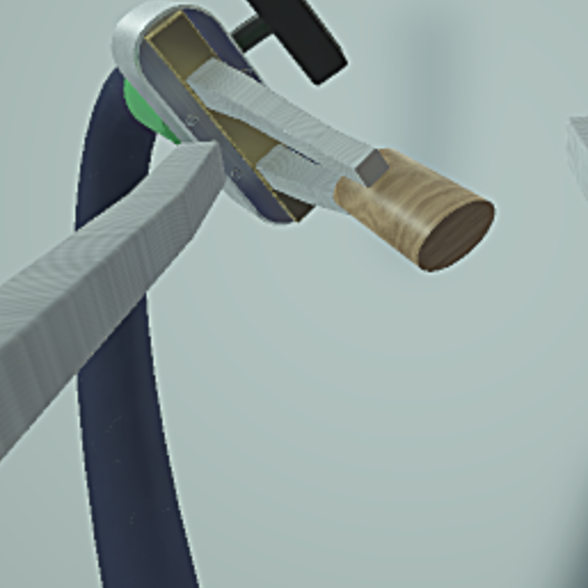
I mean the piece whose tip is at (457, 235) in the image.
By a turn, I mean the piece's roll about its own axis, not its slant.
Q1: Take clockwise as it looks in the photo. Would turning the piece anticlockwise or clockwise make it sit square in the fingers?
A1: anticlockwise

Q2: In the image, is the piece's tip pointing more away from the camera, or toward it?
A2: toward
